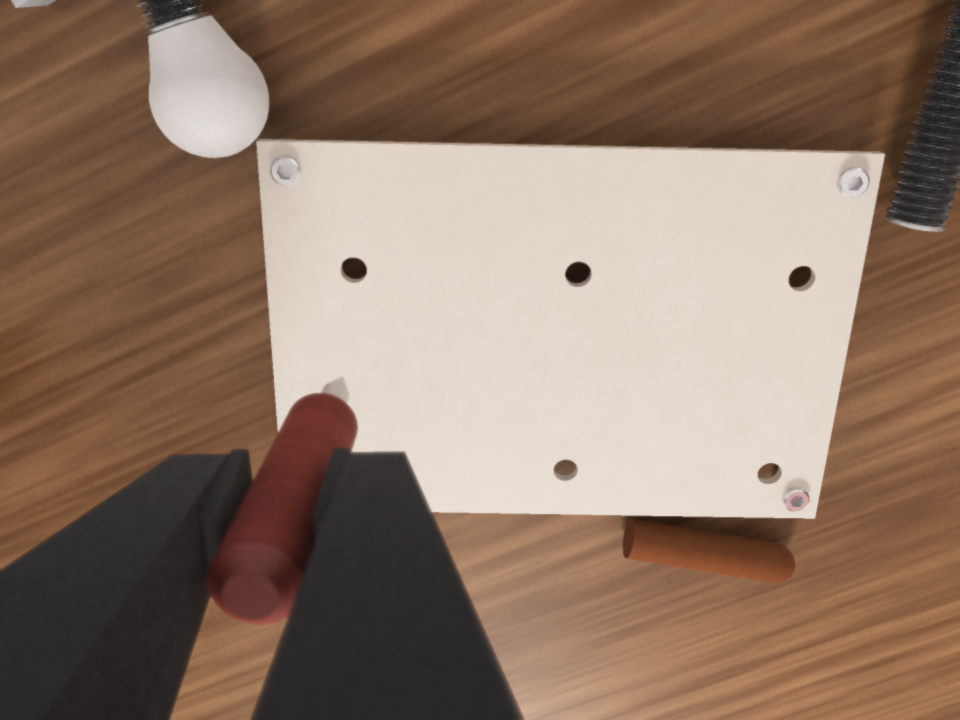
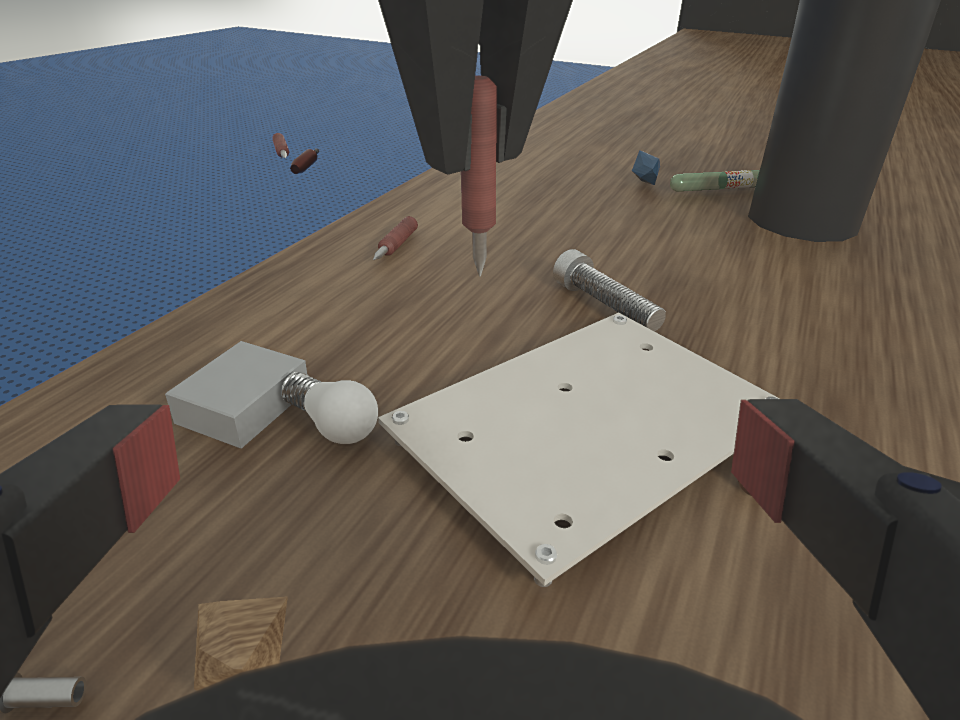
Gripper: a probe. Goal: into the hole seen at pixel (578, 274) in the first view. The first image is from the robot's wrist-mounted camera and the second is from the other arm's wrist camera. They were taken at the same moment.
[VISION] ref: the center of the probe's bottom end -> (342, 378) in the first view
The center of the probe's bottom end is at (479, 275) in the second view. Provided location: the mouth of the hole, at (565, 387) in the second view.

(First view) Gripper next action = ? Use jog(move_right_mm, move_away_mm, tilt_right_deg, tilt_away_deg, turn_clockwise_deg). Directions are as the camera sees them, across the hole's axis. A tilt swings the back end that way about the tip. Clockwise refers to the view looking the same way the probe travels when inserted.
jog(40.6, 2.4, 1, 2, 0)
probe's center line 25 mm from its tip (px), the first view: (309, 456)
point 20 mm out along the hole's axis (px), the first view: (589, 307)
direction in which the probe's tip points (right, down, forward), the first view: [0.02, -0.36, 0.93]
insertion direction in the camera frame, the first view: [0.00, -0.39, 0.92]
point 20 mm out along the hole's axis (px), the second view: (570, 341)
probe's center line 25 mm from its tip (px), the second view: (478, 191)
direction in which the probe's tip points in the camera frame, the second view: [0.01, 0.83, 0.55]
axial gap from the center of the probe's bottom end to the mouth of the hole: 56.8 mm
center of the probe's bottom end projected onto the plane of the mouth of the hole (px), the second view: (475, 427)
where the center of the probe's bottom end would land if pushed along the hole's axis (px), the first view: (379, 264)
